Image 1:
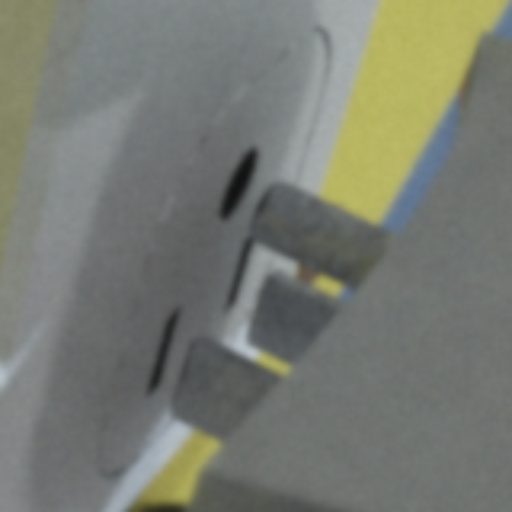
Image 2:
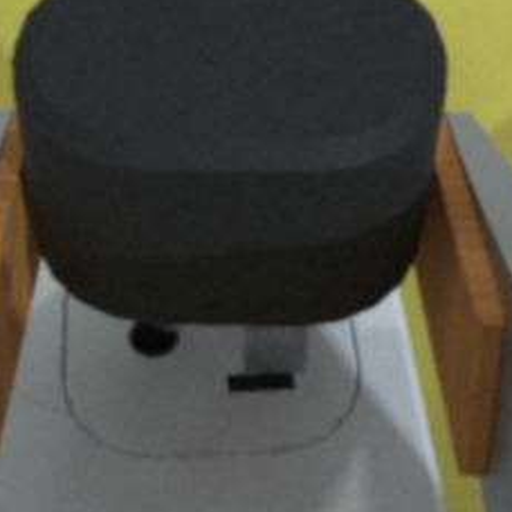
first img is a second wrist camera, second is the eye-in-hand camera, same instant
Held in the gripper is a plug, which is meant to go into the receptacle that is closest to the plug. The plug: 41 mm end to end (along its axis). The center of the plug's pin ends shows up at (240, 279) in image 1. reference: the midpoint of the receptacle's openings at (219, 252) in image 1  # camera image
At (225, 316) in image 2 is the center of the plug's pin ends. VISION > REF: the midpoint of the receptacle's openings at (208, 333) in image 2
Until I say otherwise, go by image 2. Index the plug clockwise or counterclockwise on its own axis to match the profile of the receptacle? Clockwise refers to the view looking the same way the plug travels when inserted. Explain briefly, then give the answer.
Across its tip, its midline runs from (149, 314) to (301, 317)
Matched to the receptacle, that would run from (149, 319) to (300, 312)
So it's rolled about 5° clockwise
Answer: counterclockwise

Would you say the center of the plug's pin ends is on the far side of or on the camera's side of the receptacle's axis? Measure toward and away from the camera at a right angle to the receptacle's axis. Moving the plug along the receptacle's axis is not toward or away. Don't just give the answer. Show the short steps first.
Image 2: tip at (225, 316), receptacle at (208, 333)
Image 1: tip at (240, 279), receptacle at (219, 252)
Let g be the gap along the axis, d the offset away from image 2's camera, and s the offset to the right in image 2
s ≈ 1.9 mm
In image 2 it looks 1.9 mm out along the axis: 0.58 g + 0.82 d - 0.01 s = 1.9
In image 1 it looks 2.1 mm out along the axis: 0.97 g + 0.21 d + 0.12 s = 2.1
Solving: g = 1.7 mm, d = 1.2 mm
Answer: far side

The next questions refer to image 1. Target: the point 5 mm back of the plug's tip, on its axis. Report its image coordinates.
(302, 309)

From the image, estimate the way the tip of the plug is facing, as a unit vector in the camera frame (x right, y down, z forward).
[-0.89, -0.42, 0.21]

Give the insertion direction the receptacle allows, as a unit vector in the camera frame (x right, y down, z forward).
[-0.89, -0.41, 0.19]

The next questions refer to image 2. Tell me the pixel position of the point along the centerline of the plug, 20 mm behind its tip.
(226, 196)

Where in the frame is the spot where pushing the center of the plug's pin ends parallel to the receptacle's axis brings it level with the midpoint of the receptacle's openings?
(225, 325)

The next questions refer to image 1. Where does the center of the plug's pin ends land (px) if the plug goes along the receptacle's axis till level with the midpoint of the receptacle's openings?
(219, 268)
